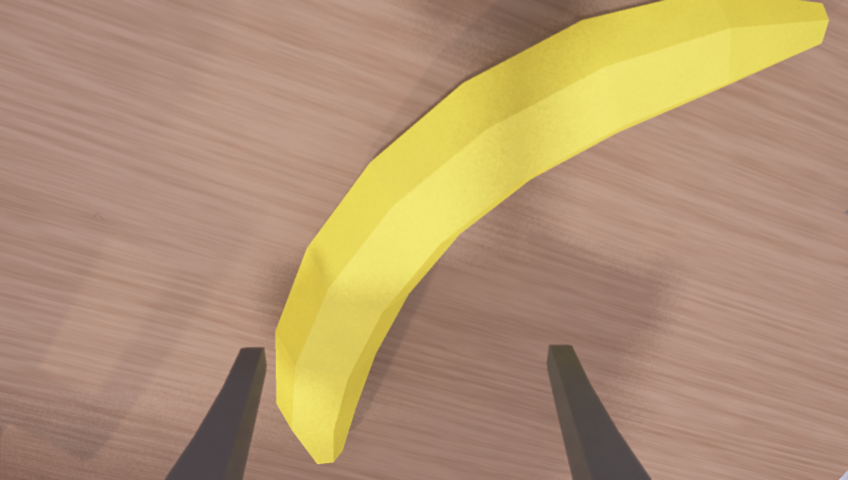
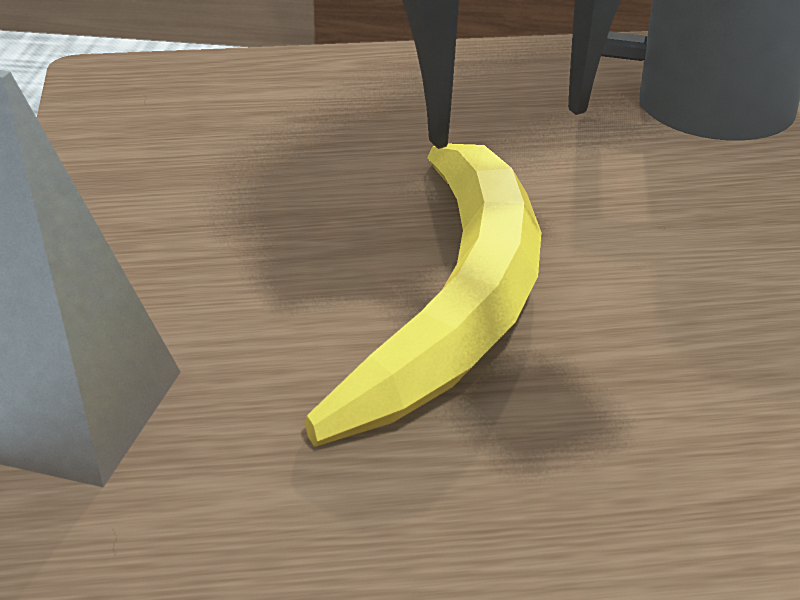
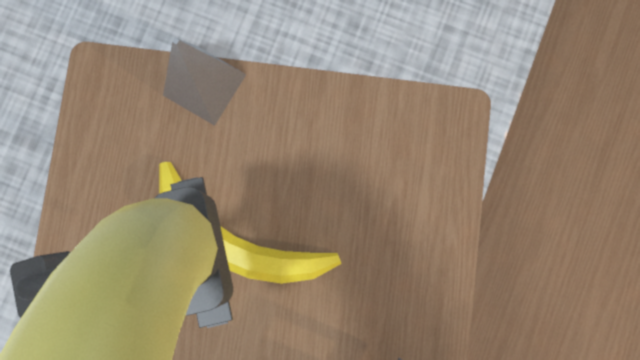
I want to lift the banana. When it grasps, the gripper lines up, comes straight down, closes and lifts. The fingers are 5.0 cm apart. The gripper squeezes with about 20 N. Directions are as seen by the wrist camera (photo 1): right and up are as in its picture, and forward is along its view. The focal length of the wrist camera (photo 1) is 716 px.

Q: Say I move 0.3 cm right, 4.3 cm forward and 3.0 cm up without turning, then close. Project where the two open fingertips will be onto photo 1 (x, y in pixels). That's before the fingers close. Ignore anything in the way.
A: (319, 201) and (529, 200)

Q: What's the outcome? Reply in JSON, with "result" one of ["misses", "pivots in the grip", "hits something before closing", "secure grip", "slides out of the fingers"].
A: {"result": "slides out of the fingers"}

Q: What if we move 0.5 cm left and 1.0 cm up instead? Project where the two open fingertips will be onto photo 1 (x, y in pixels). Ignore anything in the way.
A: (238, 302) and (520, 300)

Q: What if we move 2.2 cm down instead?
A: (265, 478) and (547, 475)

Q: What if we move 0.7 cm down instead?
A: (265, 397) and (547, 394)

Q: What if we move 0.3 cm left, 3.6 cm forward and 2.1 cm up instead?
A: (290, 239) and (509, 237)

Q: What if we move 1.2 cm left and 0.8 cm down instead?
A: (199, 403) and (481, 400)
